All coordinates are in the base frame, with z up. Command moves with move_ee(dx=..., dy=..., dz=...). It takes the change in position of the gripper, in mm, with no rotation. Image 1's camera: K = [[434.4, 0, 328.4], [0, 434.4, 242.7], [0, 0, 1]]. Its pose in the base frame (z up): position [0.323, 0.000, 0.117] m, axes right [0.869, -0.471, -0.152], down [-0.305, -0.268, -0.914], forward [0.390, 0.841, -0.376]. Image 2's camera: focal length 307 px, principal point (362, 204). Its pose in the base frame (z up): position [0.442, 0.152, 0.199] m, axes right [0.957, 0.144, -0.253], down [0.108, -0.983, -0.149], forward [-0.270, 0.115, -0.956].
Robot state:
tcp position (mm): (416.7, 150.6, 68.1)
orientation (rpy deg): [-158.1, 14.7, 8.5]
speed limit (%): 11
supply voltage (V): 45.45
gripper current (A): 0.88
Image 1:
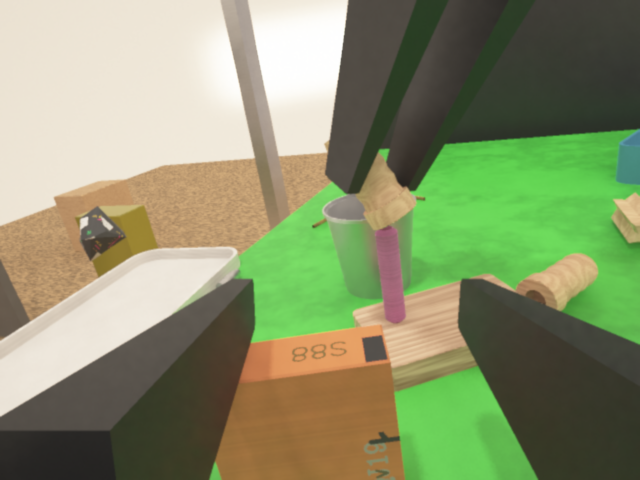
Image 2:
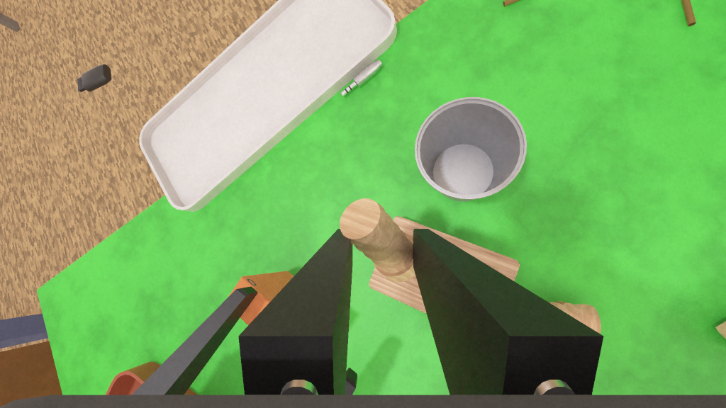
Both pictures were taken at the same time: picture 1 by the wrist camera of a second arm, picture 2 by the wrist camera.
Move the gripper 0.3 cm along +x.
move_ee(dx=3.0, dy=0.0, dz=0.0)
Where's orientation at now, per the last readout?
[-158.1, 14.7, 8.5]
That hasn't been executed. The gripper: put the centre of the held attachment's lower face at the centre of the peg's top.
move_ee(dx=-2.7, dy=3.8, dz=-5.4)
